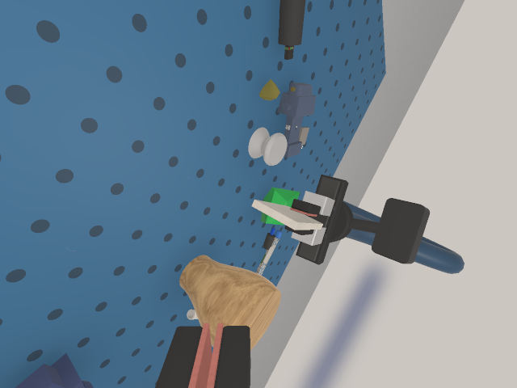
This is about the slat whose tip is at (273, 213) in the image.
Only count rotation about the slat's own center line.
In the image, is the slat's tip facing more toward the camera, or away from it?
toward

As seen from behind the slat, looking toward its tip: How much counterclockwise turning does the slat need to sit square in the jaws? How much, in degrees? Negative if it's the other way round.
-7.9
